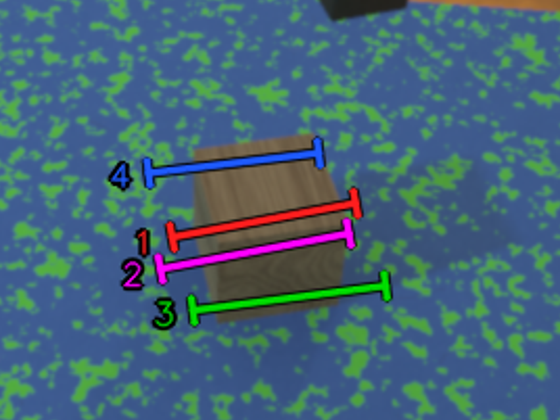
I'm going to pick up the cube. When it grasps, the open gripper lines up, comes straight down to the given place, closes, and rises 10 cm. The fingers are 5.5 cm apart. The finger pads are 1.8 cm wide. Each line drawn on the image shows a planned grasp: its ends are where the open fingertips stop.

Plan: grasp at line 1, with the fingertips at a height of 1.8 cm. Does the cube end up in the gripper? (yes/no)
yes
